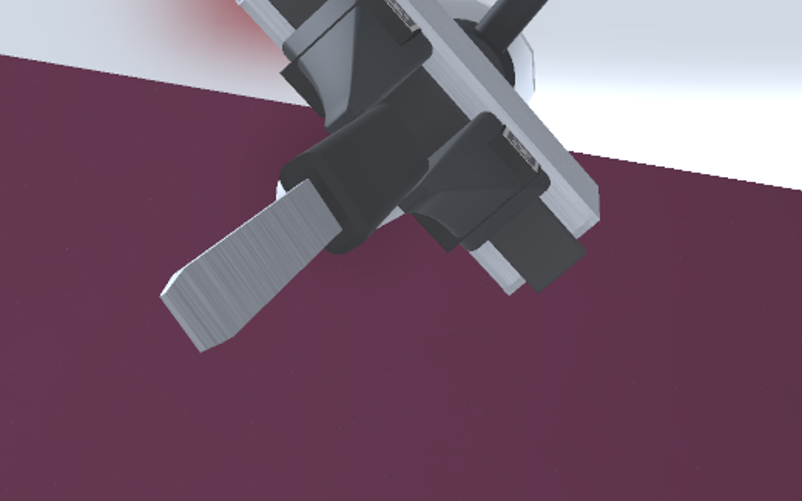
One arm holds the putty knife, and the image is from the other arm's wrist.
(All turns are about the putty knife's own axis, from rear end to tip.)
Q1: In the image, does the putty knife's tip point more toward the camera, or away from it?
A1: Toward

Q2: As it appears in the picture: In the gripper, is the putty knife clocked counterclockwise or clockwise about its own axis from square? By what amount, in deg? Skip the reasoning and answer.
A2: Clockwise, 10°

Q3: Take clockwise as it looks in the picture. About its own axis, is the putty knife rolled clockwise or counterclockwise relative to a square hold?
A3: Clockwise

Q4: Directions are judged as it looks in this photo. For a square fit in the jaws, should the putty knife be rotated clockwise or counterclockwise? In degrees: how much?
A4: Counterclockwise, 10°
